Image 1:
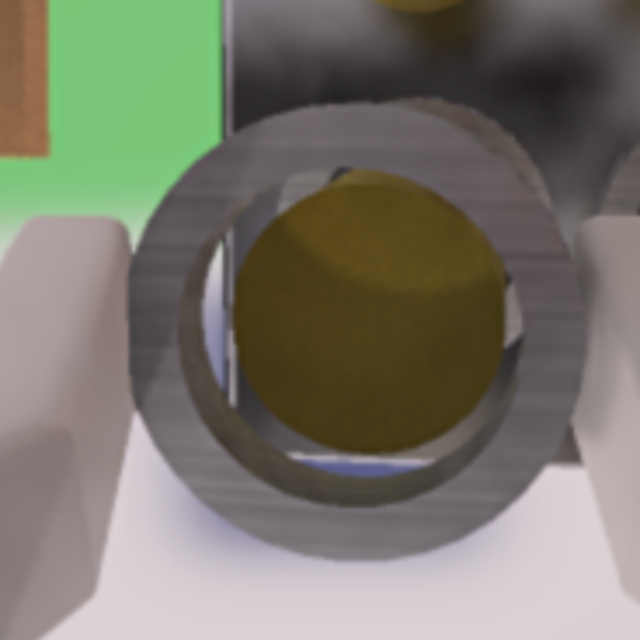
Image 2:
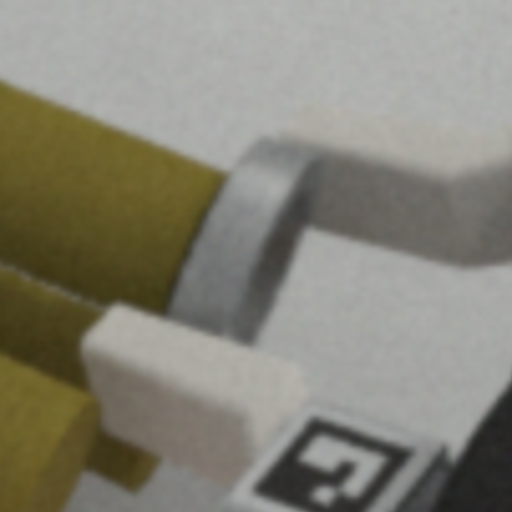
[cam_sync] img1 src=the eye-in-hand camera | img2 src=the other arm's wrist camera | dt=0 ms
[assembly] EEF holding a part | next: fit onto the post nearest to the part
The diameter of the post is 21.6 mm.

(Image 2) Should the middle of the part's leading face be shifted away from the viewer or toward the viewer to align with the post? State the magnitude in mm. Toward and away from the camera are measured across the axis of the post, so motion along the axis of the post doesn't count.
0 mm

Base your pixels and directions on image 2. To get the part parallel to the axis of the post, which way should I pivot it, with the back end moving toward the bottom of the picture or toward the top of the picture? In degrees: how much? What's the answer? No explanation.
0 degrees

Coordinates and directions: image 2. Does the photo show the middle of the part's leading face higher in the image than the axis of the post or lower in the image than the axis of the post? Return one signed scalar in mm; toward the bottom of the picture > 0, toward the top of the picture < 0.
0

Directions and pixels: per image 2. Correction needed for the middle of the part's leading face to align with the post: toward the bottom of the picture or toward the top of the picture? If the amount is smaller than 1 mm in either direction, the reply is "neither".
neither
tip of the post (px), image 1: (367, 322)
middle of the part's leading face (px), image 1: (360, 323)
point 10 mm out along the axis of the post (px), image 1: (349, 352)
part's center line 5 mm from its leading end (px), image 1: (351, 337)
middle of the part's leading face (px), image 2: (212, 261)
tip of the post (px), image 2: (198, 256)
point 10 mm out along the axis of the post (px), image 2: (273, 287)
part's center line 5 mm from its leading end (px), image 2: (249, 276)
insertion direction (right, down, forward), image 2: [-0.87, -0.40, 0.28]
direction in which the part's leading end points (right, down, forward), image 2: [-0.87, -0.40, 0.28]
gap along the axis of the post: 2 mm
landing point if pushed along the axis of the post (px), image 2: (199, 256)
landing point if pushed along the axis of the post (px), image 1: (363, 318)
